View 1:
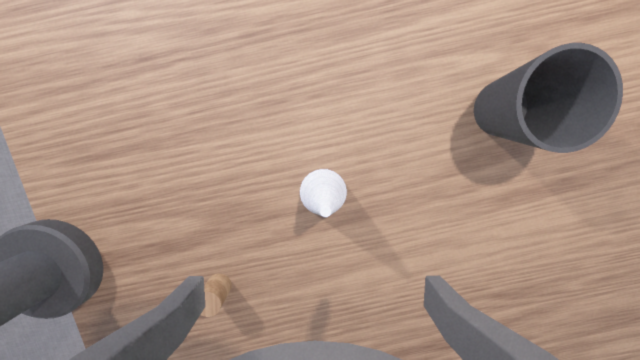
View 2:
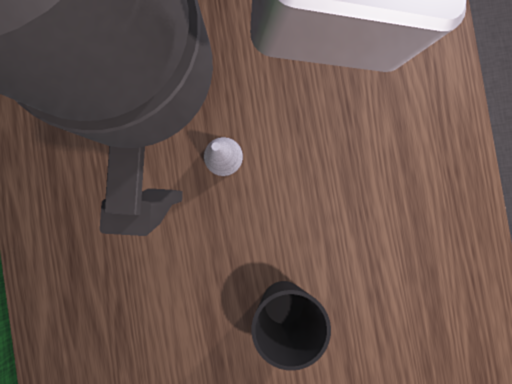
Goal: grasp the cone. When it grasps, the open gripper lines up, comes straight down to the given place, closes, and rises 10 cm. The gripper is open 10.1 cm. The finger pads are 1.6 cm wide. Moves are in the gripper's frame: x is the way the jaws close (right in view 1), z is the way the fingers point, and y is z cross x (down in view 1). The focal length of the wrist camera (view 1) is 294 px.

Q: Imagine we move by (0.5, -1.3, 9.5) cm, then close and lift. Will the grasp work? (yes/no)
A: yes

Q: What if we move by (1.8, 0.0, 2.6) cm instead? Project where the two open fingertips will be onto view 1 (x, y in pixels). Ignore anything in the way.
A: (255, 266) and (439, 266)

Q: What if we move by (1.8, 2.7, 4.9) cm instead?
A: (263, 290) and (421, 290)
